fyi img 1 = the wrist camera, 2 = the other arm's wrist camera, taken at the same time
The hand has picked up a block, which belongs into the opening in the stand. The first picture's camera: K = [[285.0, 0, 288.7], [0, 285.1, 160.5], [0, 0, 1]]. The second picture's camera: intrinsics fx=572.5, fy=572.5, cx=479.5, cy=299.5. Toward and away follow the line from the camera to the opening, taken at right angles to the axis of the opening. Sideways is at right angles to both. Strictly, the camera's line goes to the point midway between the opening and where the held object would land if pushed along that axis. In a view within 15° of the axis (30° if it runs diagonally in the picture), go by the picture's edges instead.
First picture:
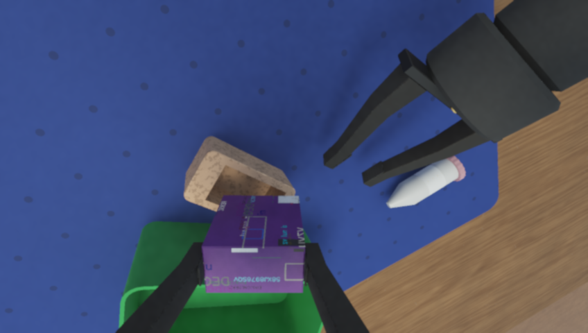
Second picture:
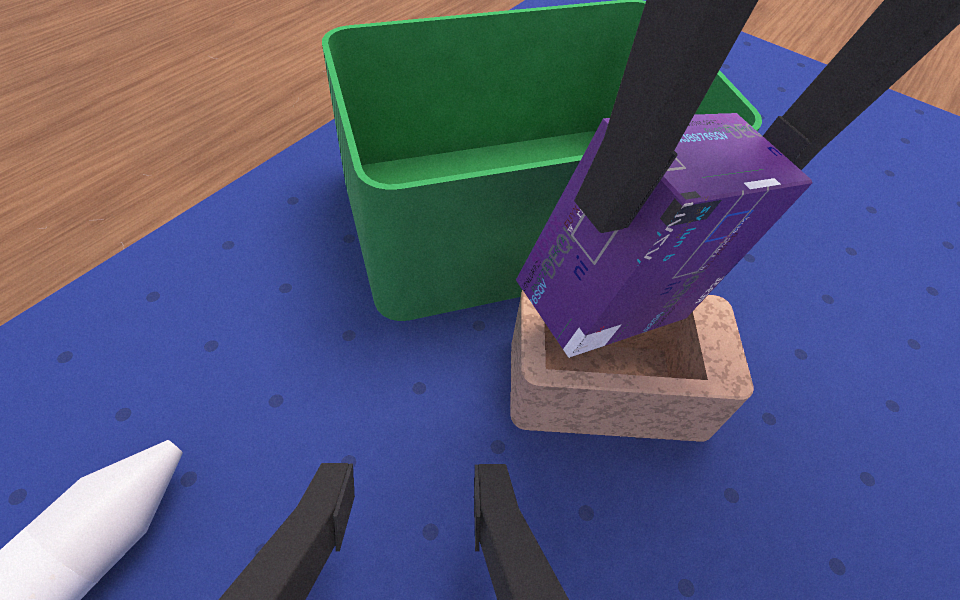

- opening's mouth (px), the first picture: [247, 196]
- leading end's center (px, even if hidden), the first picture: [261, 214]
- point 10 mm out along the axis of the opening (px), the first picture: [249, 202]
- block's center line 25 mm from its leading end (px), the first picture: [259, 232]
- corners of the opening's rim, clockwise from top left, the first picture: [225, 164], [286, 192], [266, 223], [204, 199]
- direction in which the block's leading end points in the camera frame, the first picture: [-0.03, -0.33, 0.94]
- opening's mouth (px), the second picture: [622, 335]
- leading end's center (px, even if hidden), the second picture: [603, 301]
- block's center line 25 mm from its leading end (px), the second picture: [641, 249]
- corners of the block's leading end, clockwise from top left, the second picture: [517, 282], [631, 256], [682, 318], [568, 356]
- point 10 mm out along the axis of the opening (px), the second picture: [629, 319]
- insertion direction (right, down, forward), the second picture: [-0.06, 0.59, 0.80]
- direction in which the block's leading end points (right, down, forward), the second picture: [-0.31, 0.63, 0.71]
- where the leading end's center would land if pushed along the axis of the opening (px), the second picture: [592, 328]
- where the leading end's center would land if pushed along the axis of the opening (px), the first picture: [257, 203]
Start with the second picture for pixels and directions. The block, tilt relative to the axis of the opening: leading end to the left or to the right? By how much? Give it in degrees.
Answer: left, 11 degrees
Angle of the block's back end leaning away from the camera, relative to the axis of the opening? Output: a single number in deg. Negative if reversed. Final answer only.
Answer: 11
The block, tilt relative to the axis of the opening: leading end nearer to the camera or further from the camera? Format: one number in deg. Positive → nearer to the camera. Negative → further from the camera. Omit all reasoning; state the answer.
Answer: 11
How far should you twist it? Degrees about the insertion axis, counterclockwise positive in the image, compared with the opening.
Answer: -31
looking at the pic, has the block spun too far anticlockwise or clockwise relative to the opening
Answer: anticlockwise
